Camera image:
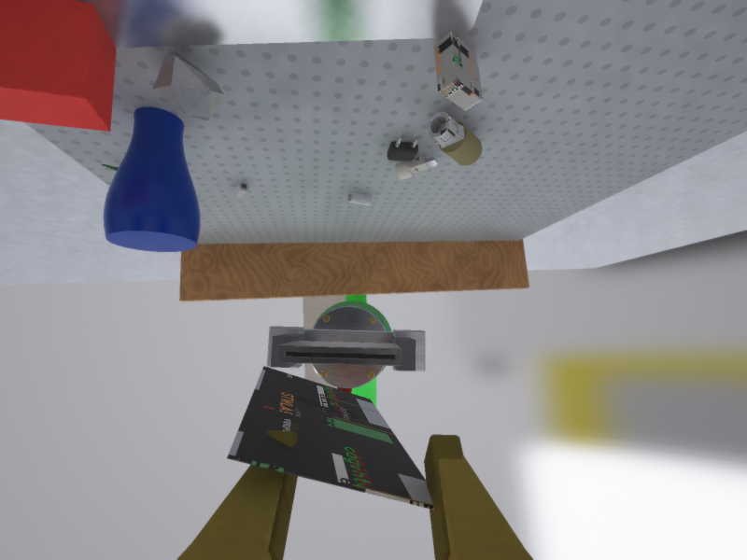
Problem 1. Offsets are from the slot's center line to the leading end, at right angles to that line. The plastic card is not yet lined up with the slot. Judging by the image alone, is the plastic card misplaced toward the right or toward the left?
Toward the left

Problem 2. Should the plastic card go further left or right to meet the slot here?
right

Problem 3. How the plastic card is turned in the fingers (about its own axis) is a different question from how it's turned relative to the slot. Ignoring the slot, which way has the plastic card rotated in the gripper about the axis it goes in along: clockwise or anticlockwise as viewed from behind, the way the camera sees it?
clockwise

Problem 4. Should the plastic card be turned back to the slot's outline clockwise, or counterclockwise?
counterclockwise

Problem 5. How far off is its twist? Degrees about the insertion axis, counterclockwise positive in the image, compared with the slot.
-18.2

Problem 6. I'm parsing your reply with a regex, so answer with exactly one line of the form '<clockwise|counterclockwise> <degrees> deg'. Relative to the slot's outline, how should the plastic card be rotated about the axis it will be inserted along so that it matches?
counterclockwise 18.2 deg

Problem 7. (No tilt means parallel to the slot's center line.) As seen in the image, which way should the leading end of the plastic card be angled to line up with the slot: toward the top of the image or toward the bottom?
bottom

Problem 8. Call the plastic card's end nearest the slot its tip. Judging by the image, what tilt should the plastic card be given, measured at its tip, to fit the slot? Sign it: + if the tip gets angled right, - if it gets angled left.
12.1°

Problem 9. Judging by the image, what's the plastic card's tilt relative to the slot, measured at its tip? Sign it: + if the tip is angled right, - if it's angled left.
-12.1°

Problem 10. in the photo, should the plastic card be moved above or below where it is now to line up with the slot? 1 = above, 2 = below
1

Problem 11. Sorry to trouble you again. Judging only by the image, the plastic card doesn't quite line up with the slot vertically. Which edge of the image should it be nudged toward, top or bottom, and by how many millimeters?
Top, 12.7 mm

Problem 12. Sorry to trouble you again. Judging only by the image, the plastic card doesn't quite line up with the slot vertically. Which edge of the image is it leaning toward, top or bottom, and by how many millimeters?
Bottom, 12.7 mm
